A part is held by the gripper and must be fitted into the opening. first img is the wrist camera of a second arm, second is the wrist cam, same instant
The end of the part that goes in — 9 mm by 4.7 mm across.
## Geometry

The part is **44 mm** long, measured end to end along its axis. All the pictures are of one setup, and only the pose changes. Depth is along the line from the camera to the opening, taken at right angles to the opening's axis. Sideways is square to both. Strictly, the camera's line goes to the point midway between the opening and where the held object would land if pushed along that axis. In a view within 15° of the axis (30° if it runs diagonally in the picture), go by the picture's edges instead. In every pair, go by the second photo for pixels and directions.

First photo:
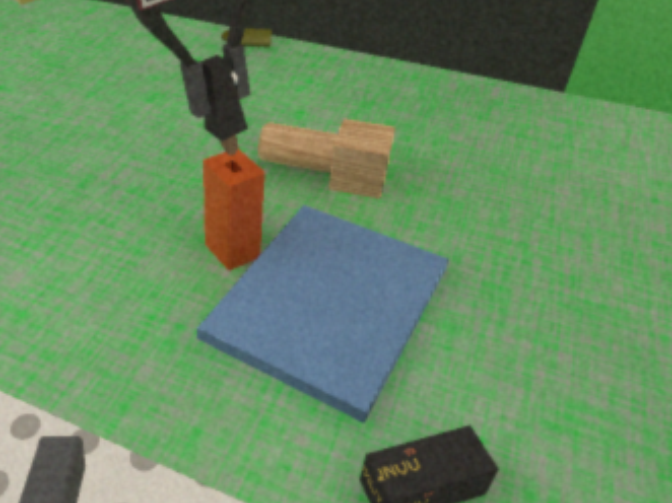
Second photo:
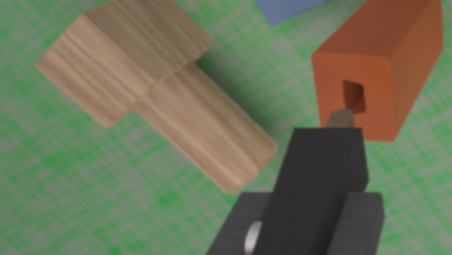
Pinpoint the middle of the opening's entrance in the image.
(354, 98)

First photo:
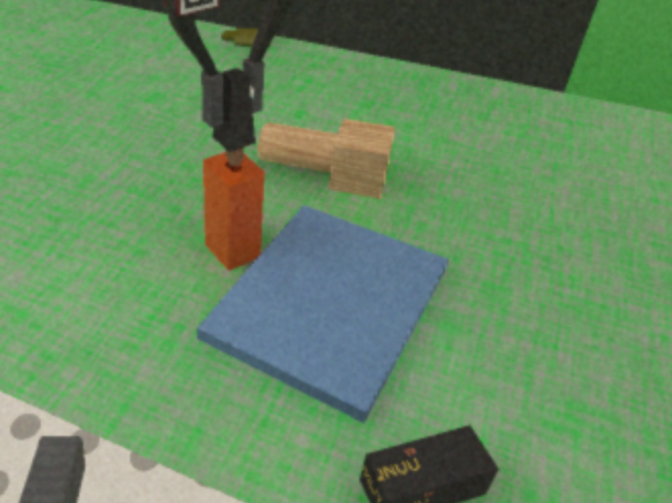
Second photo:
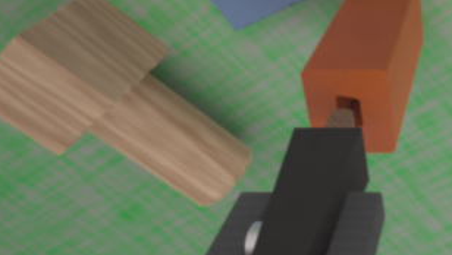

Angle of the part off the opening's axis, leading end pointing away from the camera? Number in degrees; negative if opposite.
0

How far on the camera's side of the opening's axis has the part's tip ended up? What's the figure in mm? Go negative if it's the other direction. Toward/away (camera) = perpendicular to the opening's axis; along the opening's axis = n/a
0

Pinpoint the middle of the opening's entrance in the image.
(349, 113)

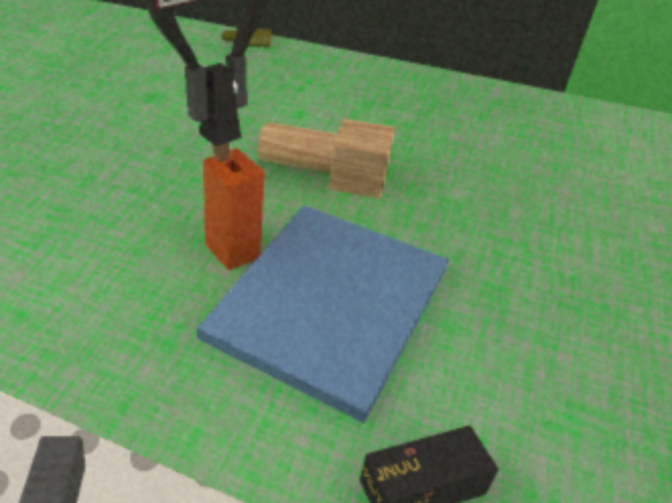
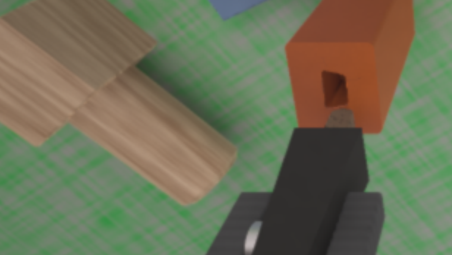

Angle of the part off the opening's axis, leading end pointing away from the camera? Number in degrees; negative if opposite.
-3

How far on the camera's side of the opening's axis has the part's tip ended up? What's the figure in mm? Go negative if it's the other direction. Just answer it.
-5

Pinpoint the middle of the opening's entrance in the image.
(335, 90)

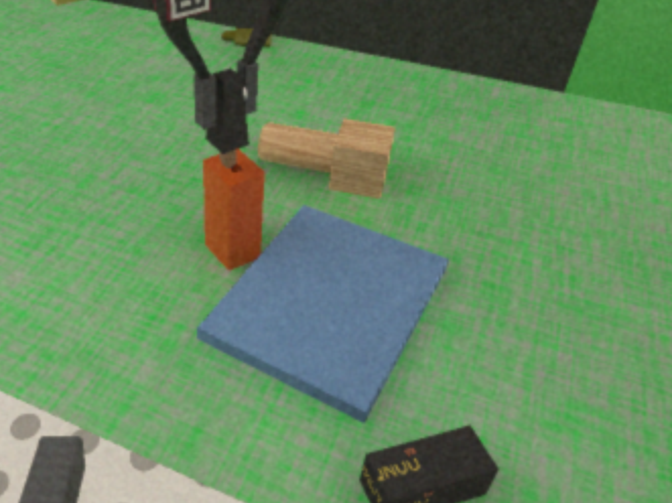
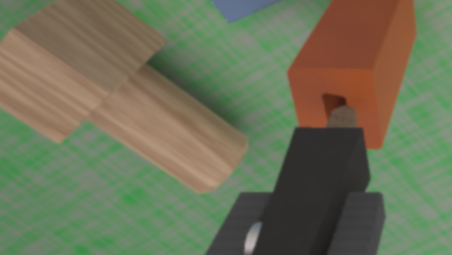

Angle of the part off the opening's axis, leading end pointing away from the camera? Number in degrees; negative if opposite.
0

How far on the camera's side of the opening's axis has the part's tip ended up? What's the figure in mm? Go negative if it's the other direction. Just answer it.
3

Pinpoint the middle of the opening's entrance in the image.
(336, 110)

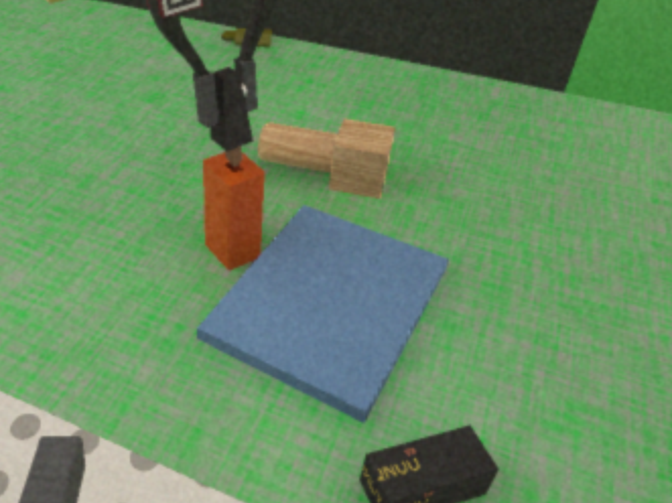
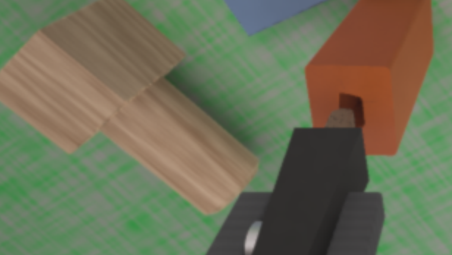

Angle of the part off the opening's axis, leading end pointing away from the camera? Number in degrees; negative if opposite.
-2

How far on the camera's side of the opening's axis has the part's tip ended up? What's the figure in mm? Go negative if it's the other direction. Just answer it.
-1

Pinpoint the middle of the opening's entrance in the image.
(351, 111)

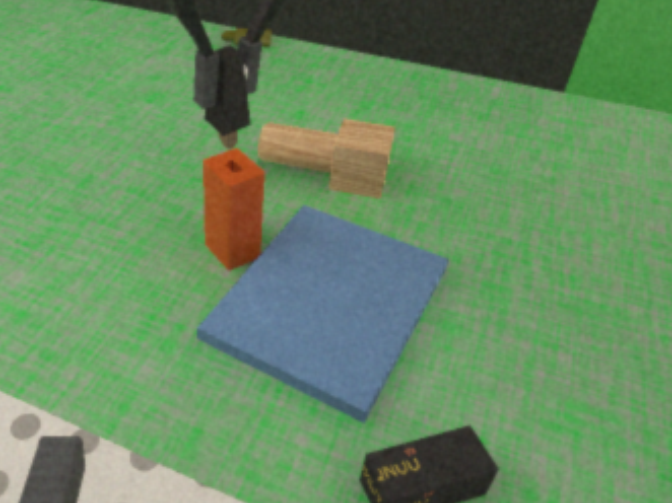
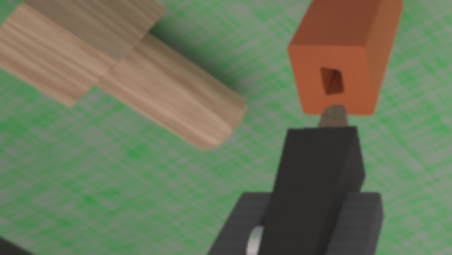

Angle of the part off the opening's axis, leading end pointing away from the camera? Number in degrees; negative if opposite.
5

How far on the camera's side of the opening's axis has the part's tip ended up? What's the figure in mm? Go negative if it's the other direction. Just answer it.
8

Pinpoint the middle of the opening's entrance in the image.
(332, 81)
